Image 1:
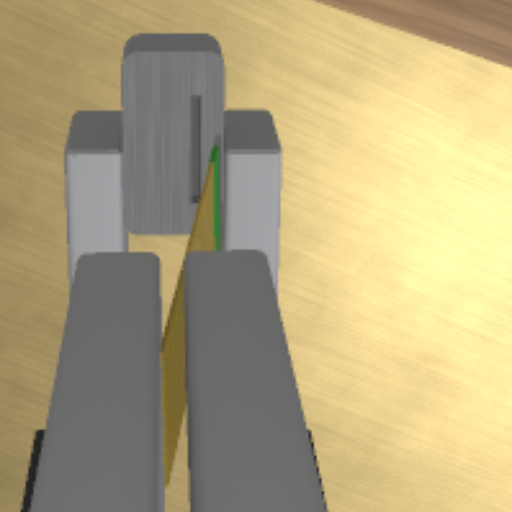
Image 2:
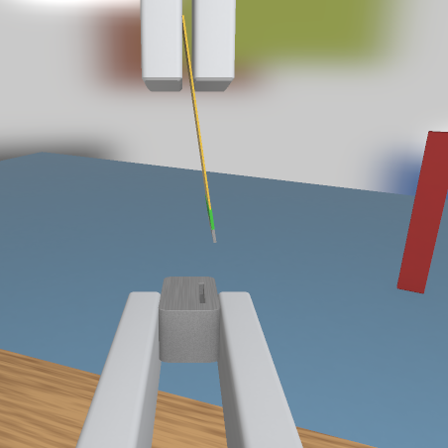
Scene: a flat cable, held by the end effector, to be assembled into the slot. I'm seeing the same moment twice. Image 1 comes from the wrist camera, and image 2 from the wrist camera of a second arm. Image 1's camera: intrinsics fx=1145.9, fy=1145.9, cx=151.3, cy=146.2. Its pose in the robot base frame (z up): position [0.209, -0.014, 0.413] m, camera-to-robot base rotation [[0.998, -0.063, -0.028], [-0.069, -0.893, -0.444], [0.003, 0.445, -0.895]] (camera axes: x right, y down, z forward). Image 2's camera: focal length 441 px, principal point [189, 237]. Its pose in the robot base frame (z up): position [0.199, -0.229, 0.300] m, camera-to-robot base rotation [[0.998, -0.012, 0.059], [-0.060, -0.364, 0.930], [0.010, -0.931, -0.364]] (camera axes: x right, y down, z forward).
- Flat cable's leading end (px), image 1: [219, 189]
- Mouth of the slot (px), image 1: [195, 150]
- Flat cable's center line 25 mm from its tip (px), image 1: [200, 267]
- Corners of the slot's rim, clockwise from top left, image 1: [191, 97], [200, 96], [200, 203], [191, 203]
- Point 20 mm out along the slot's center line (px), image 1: [199, 187]
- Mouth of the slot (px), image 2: [201, 292]
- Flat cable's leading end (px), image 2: [212, 232]
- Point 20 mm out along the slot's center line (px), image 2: [202, 230]
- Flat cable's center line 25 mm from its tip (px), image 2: [201, 151]
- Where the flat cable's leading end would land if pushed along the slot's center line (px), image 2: [212, 292]
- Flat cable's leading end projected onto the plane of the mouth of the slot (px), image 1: [213, 153]

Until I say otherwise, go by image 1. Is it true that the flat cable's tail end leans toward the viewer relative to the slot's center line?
No

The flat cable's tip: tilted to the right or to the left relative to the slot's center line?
Right

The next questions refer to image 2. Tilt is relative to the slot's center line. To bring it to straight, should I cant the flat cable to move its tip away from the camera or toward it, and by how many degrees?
Tip toward the camera, 8°

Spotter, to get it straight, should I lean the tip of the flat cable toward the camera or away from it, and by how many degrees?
Toward the camera, 8°
